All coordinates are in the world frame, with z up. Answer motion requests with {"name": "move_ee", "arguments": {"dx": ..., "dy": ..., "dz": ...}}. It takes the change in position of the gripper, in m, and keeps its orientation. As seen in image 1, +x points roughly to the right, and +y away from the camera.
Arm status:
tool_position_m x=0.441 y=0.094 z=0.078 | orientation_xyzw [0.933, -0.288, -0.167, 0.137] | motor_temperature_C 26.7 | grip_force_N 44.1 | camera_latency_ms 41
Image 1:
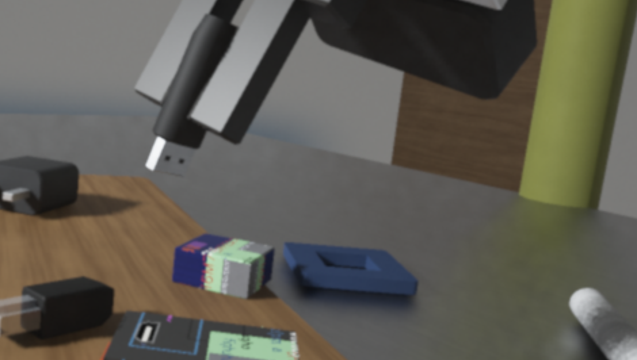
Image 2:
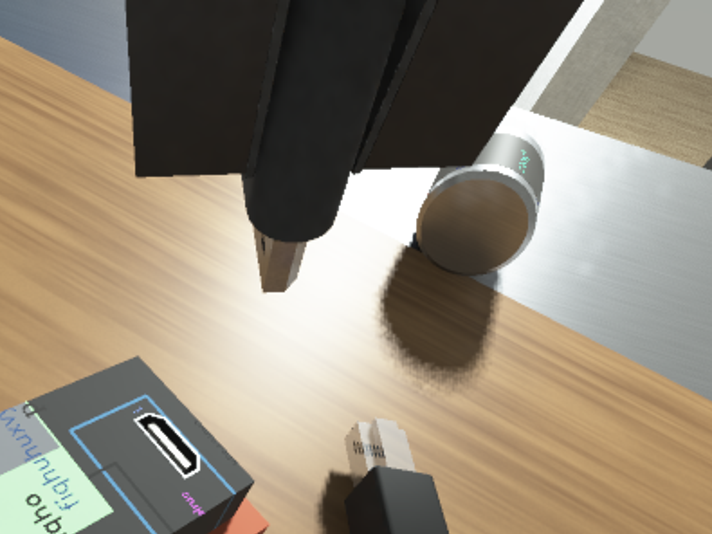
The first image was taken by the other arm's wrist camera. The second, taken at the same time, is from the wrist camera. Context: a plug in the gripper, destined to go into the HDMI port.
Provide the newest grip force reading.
44.1 N
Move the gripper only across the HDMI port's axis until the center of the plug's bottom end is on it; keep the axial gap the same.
{"name": "move_ee", "arguments": {"dx": 0.000, "dy": -0.004, "dz": 0.000}}
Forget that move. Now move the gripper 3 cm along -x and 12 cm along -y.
{"name": "move_ee", "arguments": {"dx": -0.030, "dy": -0.120, "dz": 0.000}}
